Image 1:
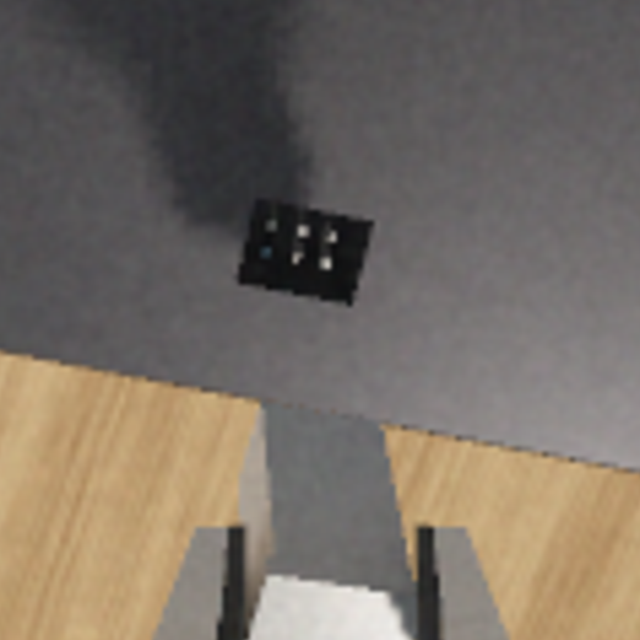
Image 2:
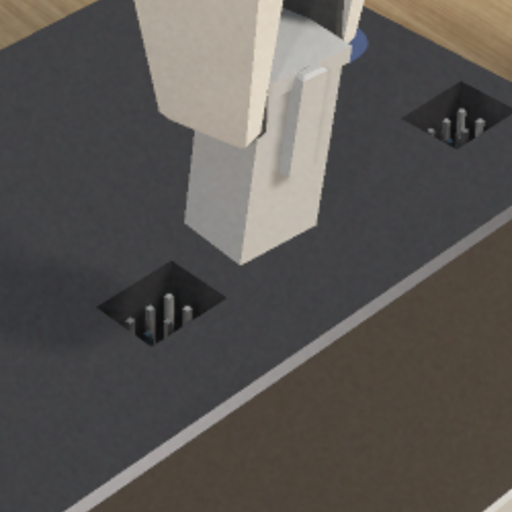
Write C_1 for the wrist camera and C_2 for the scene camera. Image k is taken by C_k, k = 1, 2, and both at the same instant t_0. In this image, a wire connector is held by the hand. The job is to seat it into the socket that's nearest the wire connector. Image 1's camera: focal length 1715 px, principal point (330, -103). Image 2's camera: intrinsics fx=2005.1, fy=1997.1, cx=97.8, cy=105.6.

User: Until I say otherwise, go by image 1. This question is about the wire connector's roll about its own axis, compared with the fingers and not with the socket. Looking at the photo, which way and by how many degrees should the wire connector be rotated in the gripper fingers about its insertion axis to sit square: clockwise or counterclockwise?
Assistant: counterclockwise, 14.8°
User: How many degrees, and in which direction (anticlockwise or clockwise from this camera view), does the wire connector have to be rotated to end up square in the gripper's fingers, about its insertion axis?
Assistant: 14.8°, anticlockwise
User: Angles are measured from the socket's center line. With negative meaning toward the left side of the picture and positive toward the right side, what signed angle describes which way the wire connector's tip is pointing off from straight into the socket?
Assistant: -2.8°
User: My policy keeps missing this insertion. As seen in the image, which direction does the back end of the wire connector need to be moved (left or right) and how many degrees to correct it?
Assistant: Left, 2.8 degrees
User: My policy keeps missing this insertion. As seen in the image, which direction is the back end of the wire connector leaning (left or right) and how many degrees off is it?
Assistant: Right, 2.8 degrees
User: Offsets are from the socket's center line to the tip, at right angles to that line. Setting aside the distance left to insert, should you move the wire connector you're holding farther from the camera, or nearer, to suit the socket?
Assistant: Nearer
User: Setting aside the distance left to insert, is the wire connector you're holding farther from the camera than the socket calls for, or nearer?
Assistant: Farther
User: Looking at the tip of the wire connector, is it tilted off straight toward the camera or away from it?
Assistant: Toward
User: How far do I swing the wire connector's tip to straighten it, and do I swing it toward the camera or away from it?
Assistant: 4.9°, away from the camera
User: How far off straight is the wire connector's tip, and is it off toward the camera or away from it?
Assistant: 4.9°, toward the camera
